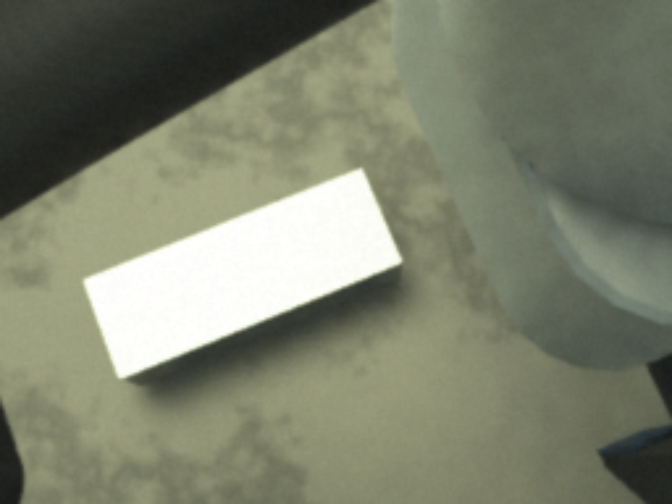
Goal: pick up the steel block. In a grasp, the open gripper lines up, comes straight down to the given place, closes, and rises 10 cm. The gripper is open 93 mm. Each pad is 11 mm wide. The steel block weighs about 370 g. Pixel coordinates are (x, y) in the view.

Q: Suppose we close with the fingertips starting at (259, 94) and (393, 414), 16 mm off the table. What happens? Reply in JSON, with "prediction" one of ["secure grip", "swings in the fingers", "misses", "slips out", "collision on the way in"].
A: {"prediction": "secure grip"}
